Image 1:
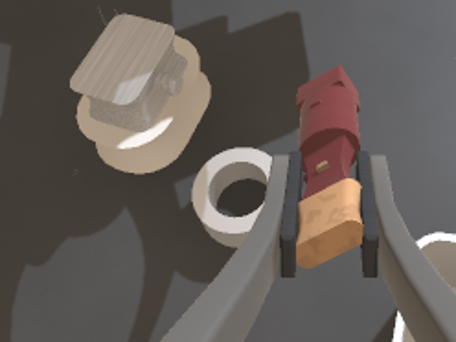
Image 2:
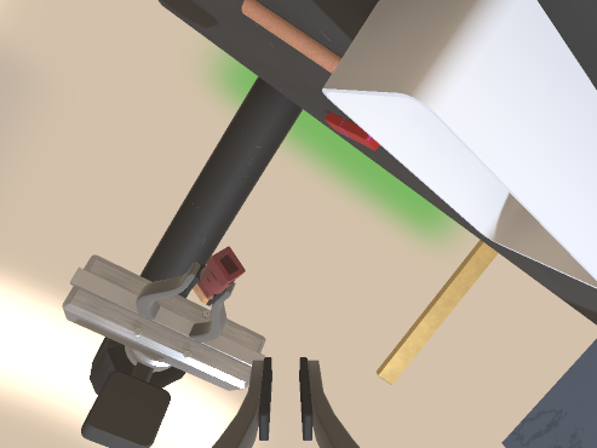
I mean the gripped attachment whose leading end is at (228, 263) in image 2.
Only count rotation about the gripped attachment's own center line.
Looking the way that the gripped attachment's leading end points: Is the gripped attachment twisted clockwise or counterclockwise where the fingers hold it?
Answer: Counterclockwise

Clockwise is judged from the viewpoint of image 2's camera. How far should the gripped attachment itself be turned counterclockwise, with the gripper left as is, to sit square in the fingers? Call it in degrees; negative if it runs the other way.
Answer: 31.0

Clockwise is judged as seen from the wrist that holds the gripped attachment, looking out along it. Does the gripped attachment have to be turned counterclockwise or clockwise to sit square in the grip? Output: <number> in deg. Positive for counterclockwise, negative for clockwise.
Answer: -31.0

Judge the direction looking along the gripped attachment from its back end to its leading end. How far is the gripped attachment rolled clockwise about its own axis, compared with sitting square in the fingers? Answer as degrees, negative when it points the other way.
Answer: -31.0
